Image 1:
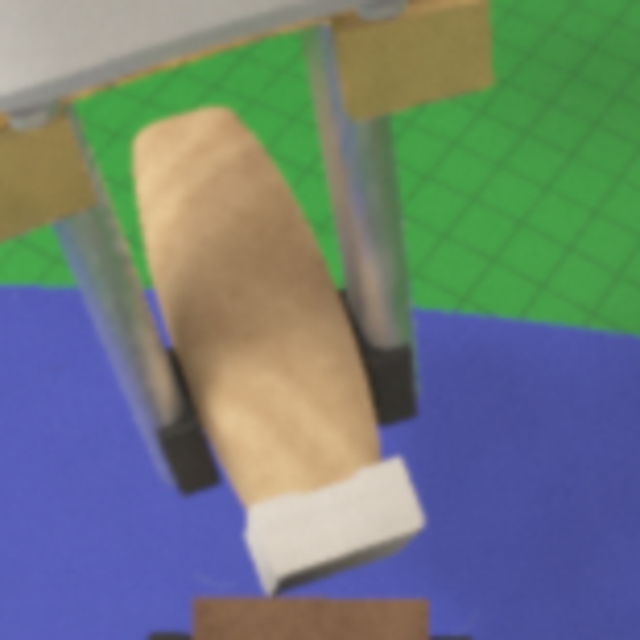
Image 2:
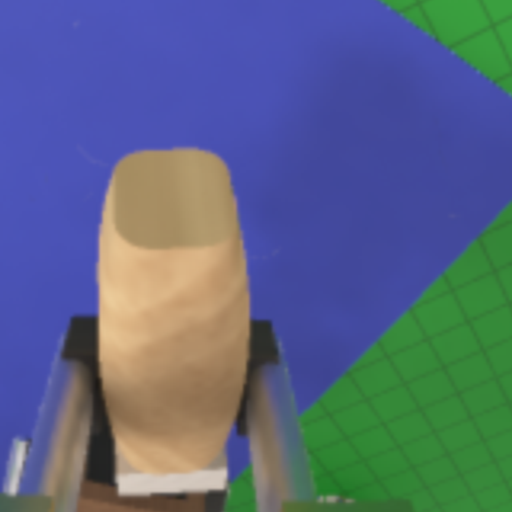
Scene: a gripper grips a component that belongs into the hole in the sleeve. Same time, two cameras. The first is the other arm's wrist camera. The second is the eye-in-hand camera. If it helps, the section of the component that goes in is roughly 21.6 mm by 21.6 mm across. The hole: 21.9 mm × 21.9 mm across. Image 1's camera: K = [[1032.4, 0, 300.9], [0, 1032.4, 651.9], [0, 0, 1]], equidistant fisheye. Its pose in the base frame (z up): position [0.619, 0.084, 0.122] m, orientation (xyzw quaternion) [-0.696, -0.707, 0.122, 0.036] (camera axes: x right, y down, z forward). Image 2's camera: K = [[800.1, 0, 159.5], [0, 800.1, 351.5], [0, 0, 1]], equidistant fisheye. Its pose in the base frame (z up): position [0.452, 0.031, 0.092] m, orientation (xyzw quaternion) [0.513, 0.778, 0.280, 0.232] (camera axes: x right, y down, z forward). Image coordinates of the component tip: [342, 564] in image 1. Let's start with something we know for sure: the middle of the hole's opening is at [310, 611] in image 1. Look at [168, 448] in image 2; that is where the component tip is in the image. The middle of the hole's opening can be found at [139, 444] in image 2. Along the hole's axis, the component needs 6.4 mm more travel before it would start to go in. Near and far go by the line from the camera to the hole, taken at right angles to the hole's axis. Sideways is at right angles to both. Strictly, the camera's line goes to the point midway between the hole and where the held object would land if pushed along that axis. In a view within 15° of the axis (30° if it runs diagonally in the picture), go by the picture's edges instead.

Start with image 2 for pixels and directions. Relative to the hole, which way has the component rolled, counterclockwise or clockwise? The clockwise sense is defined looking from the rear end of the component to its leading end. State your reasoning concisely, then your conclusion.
Across its leading end, its midline runs from [119, 451] to [216, 446]
Matched to the hole, that would run from [119, 447] to [216, 449]
So it's rolled about 5° counterclockwise
Answer: Counterclockwise
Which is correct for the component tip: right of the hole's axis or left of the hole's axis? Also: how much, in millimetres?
5.6 mm right
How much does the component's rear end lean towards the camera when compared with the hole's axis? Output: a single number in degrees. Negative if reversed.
12
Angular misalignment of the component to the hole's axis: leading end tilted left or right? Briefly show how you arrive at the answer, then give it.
Leading end at [168, 448]
50 mm back along its center line: [171, 296]
If it were straight, that would be at [277, 305]
The difference has a component of 89.8 px left
At about 6.16 px/mm, that's 89.8 / 6.16 = 14.6 mm
Its rear end leans asin(14.6 / 50) = 17° that way, so its leading end points right
Answer: Right
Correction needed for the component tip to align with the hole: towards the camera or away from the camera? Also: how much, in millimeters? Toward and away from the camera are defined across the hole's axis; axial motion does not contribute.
1.0 mm away
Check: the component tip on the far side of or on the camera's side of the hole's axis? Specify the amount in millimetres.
1.0 mm to the camera's side
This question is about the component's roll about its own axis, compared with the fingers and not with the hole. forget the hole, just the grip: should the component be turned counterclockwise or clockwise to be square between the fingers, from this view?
clockwise
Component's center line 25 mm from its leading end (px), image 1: [283, 406]
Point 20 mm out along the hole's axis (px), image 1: [312, 477]
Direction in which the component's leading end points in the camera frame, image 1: [0.34, 0.94, -0.05]
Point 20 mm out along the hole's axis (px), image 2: [172, 396]
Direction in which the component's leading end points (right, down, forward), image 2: [0.00, 0.59, 0.81]
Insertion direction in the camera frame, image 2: [-0.35, 0.56, 0.75]
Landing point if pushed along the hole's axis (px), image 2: [157, 462]
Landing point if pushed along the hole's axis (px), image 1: [342, 608]
